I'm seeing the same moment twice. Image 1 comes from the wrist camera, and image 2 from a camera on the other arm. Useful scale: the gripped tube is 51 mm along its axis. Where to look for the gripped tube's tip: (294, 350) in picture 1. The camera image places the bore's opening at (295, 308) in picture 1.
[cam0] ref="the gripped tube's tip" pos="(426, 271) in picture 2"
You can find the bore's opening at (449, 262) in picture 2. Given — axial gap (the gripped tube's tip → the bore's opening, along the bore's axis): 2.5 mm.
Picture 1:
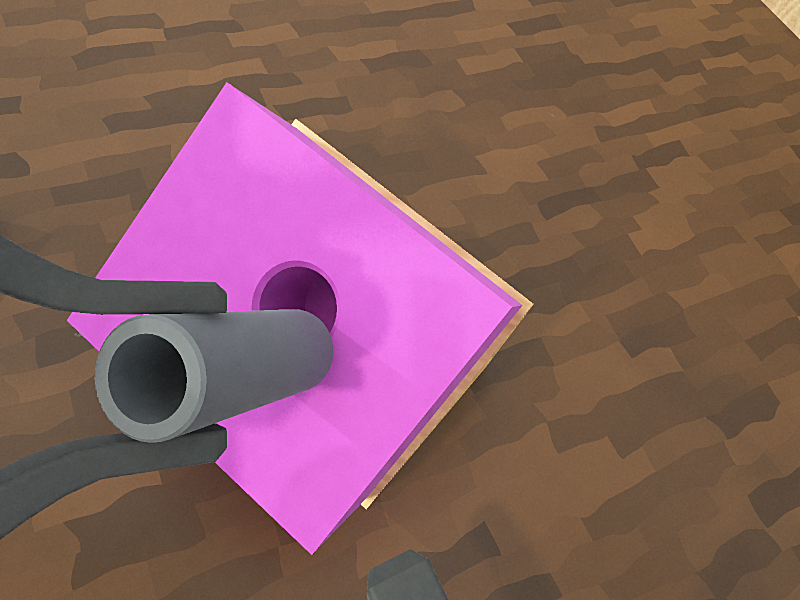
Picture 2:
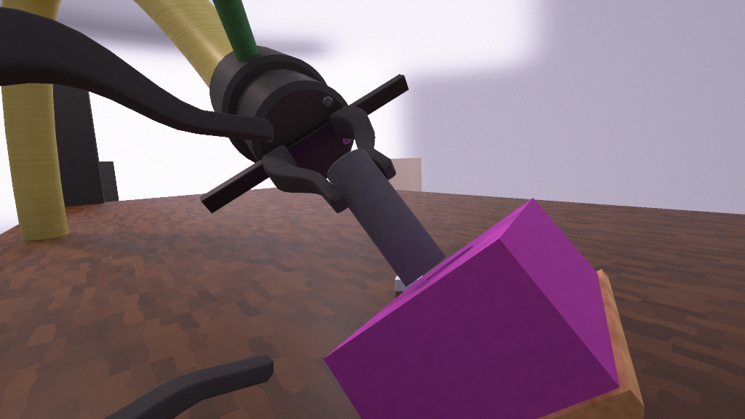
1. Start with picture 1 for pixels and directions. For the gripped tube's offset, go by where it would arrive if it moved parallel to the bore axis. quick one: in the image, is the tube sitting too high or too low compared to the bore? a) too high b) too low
b
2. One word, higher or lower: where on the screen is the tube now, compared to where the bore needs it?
lower
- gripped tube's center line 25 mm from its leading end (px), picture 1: (237, 361)
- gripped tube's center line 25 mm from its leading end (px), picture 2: (384, 216)
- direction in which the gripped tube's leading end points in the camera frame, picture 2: [0.58, 0.79, -0.19]
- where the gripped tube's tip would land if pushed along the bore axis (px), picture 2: (430, 277)
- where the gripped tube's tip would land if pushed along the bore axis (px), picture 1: (299, 349)
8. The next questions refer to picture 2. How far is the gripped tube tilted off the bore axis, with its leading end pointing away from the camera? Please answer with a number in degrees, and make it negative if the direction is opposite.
0.0
